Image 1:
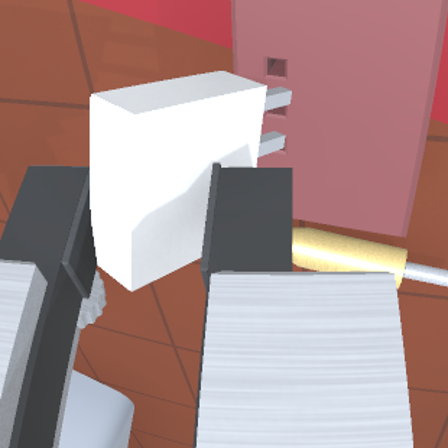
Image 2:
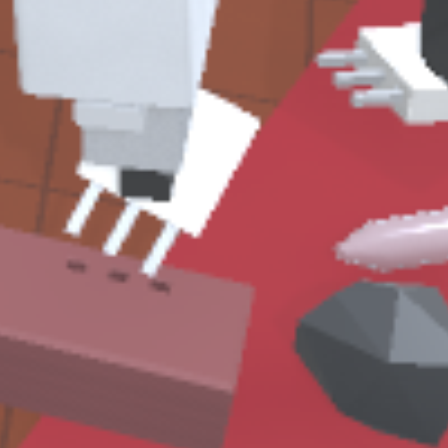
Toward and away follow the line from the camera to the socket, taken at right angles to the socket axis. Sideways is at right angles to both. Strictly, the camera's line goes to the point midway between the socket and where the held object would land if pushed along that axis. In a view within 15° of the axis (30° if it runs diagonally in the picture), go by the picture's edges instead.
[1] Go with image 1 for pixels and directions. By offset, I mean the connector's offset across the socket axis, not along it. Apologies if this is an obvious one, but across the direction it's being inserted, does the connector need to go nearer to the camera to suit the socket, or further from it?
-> nearer
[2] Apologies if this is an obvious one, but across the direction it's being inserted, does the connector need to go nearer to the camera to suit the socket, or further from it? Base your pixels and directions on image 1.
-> nearer
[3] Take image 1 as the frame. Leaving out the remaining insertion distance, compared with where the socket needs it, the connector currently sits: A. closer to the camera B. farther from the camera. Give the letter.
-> B
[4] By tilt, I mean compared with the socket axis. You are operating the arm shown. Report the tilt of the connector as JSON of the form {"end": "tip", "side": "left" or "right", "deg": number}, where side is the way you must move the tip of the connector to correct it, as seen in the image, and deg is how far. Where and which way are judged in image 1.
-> {"end": "tip", "side": "left", "deg": 28}
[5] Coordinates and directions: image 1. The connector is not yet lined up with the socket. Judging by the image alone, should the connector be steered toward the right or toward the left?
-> Toward the left
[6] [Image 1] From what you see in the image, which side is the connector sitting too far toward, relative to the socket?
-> The right
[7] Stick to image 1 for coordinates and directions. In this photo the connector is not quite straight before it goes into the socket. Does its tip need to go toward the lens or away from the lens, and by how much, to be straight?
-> Toward the lens, 8°
